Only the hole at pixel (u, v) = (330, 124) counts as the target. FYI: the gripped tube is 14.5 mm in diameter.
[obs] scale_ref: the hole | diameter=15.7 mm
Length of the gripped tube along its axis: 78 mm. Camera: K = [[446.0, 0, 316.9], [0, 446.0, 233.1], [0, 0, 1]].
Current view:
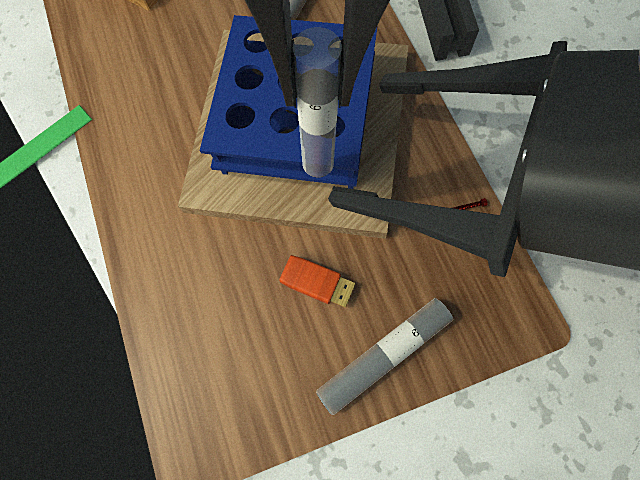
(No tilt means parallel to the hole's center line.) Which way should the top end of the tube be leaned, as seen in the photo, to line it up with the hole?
Left

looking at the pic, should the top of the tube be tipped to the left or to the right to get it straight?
left

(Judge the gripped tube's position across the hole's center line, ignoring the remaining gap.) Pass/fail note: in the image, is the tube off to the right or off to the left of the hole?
Off to the left

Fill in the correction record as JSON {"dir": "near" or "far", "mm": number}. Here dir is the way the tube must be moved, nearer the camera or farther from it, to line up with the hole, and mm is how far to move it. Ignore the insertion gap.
{"dir": "far", "mm": 27.4}

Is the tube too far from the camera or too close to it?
Too close to the camera, by 27.4 mm.
